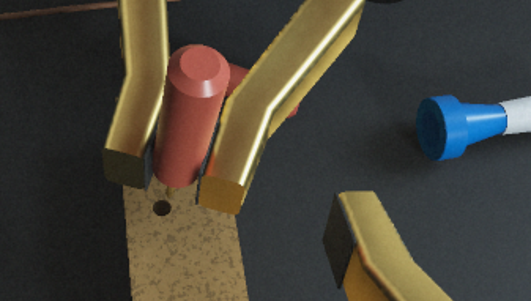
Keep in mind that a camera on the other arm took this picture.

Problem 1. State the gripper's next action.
Swing the held pin's tail end 4 degrees to the left and 6 degrees further from the camera, pivoting on its lower end. Move the held pin 1.7 mm to the left and 3.2 mm further from the camera. Then slide it straight in.
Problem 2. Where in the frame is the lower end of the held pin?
(168, 197)
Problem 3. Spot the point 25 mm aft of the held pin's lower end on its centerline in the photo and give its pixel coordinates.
(179, 151)
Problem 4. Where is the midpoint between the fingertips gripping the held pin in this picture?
(171, 182)
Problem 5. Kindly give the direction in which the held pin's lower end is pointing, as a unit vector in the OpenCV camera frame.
[-0.02, 0.48, 0.88]
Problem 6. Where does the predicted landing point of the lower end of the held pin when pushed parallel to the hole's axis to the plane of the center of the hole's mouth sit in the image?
(167, 218)
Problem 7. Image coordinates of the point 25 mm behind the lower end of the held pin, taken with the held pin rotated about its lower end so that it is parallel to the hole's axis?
(171, 141)
